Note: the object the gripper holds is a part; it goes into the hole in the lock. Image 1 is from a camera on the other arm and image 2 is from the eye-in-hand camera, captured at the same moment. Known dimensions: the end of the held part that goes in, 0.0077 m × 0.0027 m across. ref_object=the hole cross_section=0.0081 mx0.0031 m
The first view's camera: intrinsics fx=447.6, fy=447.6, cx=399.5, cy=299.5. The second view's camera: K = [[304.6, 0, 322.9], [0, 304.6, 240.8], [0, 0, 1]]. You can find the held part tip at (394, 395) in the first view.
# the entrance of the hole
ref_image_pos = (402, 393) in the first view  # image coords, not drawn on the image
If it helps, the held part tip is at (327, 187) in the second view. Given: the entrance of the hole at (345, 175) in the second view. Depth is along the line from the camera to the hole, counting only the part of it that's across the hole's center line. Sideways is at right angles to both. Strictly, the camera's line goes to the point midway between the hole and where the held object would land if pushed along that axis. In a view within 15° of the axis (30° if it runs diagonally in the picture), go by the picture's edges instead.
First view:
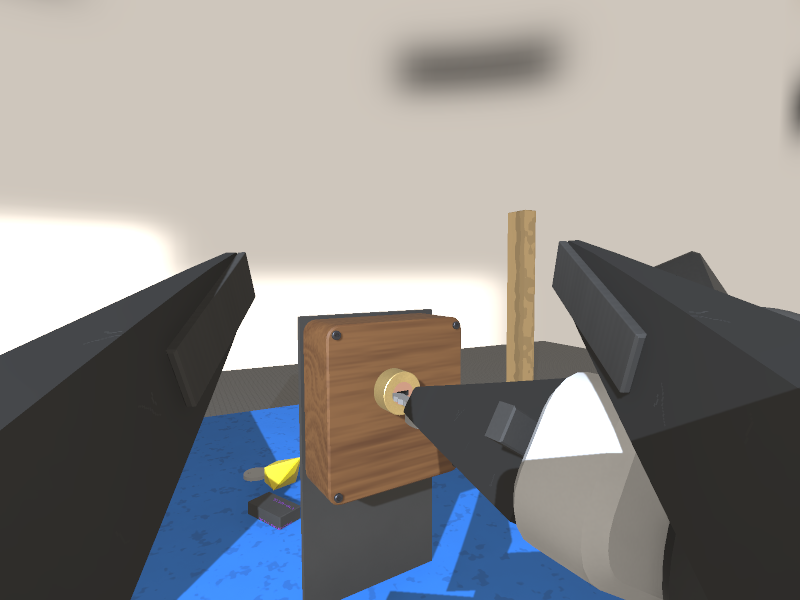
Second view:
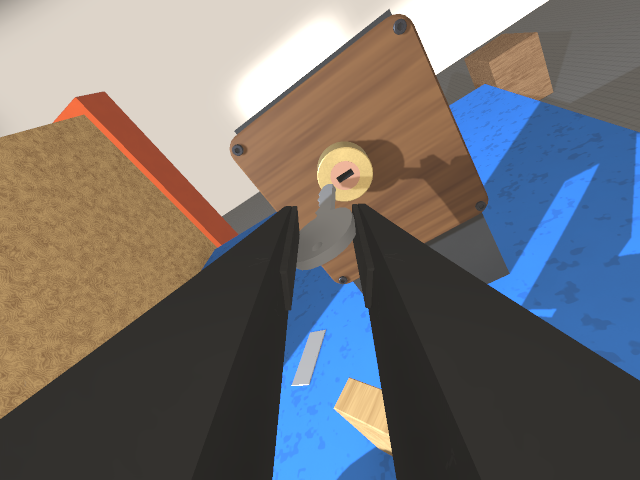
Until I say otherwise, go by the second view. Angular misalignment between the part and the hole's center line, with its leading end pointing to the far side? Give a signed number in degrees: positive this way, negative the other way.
-3
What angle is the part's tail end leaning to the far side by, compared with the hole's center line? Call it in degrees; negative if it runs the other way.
3
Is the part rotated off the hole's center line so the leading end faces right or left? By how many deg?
Right, 4°
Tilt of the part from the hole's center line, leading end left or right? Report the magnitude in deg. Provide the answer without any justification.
Right, 4°
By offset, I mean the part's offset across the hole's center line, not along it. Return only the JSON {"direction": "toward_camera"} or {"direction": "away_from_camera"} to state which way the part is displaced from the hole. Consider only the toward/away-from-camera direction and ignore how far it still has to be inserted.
{"direction": "away_from_camera"}
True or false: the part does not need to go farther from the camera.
True
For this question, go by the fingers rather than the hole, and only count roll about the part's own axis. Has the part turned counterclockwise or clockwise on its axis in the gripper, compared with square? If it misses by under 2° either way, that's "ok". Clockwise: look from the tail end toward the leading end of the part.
Counterclockwise
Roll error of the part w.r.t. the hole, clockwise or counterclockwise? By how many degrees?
Clockwise, 1°
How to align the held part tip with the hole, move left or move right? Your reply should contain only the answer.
Right
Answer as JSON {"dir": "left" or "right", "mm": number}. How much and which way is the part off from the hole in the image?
{"dir": "left", "mm": 9}
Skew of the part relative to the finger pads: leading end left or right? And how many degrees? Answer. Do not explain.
Right, 4°
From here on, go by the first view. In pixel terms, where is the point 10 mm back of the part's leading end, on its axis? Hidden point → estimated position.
(402, 400)
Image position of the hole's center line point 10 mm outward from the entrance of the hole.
(412, 397)
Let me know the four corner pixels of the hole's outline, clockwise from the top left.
(397, 391), (408, 389), (408, 395), (397, 397)
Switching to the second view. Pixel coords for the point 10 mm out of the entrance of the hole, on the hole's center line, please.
(346, 183)
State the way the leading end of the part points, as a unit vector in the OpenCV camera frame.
[0.06, -0.56, 0.83]
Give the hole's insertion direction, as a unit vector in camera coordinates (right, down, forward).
[-0.01, -0.50, 0.87]
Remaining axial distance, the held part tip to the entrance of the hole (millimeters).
5 mm
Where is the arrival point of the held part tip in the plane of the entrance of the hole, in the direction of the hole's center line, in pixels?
(326, 183)
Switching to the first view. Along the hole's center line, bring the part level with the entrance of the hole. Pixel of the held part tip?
(389, 393)
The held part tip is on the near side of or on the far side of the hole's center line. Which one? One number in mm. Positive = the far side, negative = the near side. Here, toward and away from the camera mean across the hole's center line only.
-9
